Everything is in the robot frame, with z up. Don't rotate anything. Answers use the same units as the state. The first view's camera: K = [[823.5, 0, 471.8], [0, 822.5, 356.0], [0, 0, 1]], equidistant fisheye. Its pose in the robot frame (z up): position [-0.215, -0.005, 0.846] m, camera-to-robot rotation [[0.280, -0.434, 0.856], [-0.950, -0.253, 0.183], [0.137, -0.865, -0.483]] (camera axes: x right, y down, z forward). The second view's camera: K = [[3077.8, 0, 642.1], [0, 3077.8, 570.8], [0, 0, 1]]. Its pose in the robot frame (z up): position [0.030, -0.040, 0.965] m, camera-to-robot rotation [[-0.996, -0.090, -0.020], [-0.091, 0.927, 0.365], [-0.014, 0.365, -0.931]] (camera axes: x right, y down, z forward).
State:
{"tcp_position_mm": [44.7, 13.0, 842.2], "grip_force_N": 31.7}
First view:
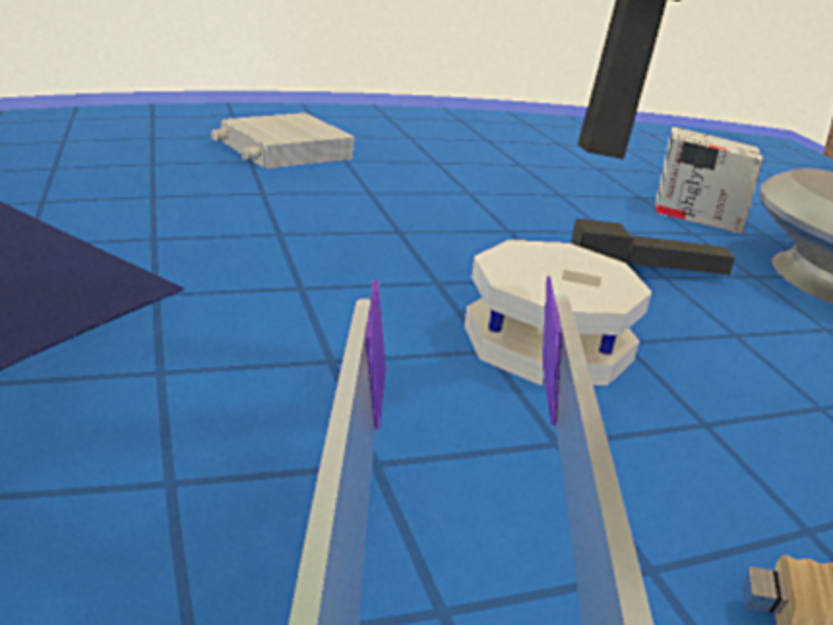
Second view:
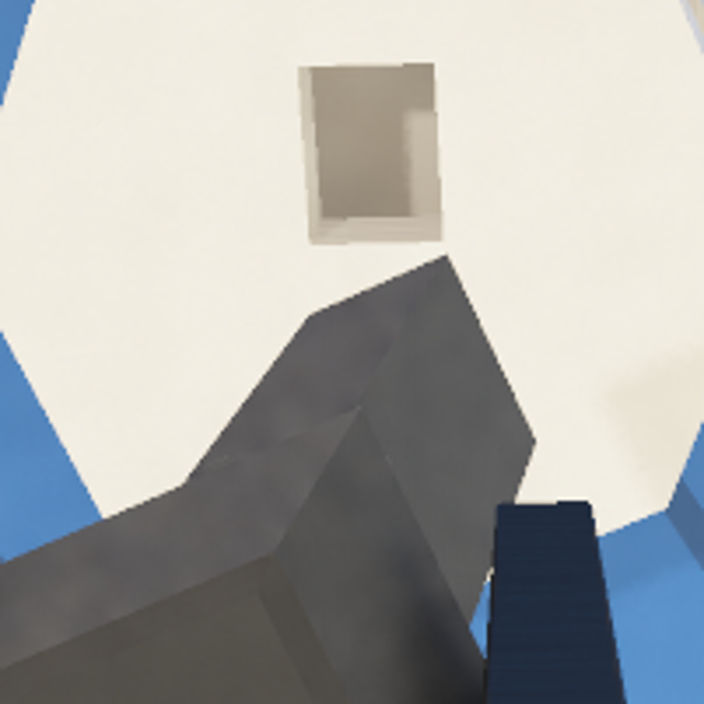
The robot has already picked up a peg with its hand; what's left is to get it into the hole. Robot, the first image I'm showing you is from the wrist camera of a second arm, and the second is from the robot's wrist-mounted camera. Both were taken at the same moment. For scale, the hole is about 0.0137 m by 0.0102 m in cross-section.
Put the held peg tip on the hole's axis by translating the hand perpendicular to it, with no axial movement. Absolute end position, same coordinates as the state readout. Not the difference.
[52.6, 11.3, 842.2]
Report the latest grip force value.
31.7 N
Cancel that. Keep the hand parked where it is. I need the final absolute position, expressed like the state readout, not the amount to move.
[44.7, 13.0, 842.2]
